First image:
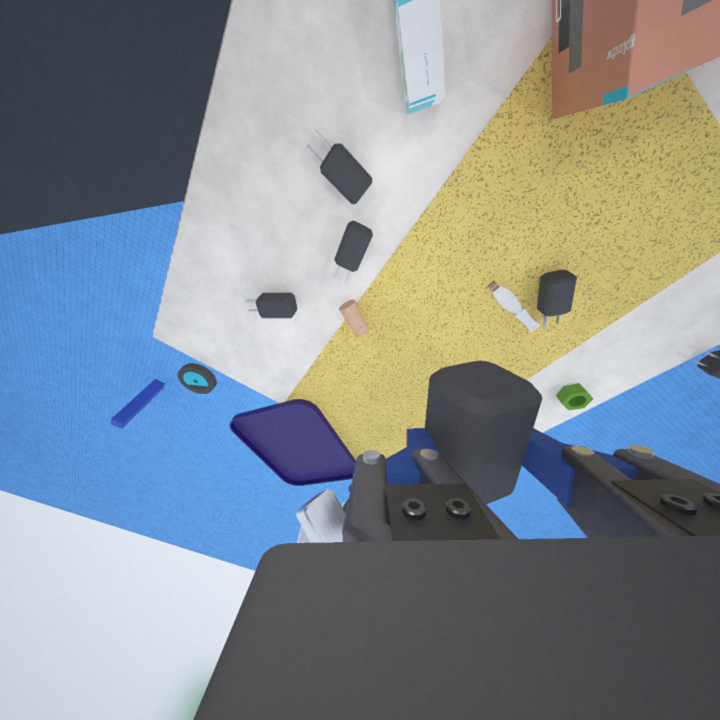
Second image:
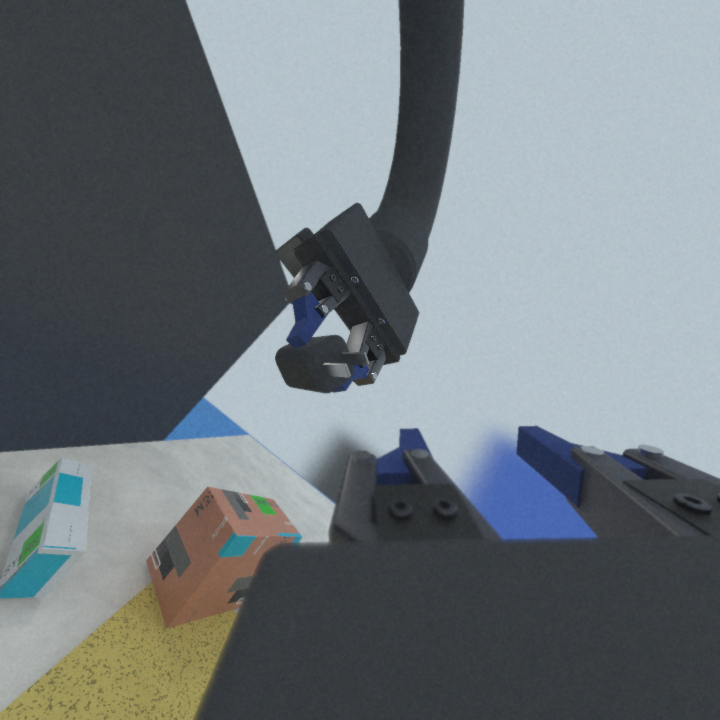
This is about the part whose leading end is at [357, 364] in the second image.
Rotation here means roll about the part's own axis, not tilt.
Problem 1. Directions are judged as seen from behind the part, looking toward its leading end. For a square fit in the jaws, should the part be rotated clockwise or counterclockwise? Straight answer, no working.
Clockwise

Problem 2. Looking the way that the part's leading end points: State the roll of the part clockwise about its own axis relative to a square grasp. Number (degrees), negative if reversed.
-20
